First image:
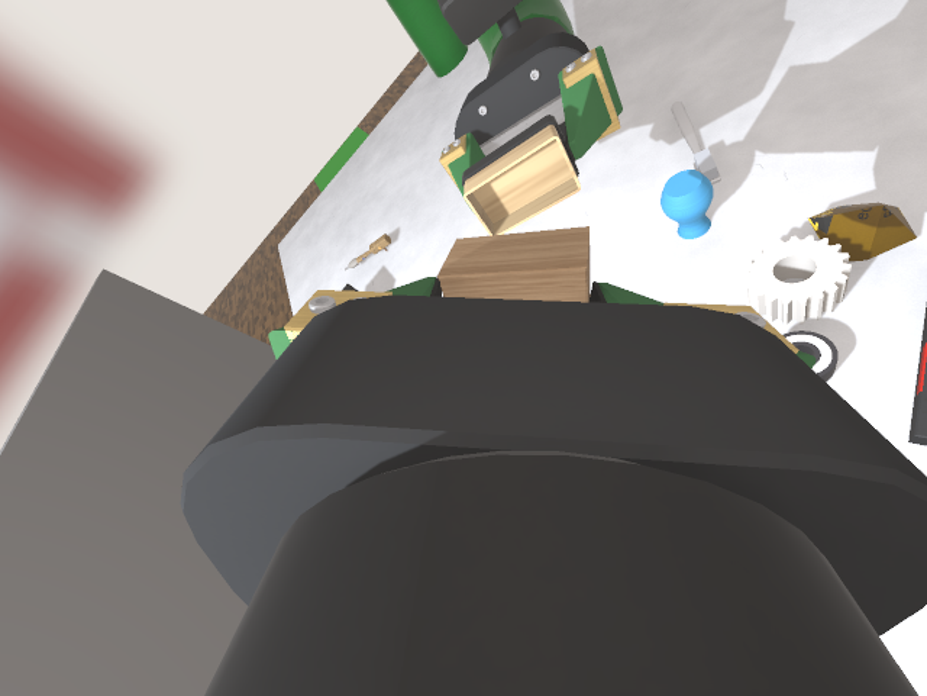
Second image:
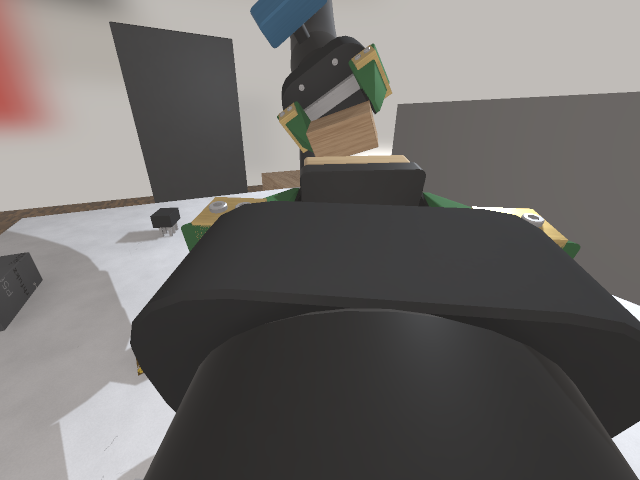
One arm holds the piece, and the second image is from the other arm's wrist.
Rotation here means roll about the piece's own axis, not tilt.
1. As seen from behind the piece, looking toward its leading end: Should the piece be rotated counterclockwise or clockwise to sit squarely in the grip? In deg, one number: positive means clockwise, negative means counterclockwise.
+12

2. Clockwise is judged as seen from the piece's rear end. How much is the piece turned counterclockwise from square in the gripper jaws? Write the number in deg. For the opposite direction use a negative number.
+12

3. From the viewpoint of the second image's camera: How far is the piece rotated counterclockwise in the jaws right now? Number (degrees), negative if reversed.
-12

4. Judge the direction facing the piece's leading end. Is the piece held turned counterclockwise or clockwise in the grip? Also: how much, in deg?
Clockwise, 12°
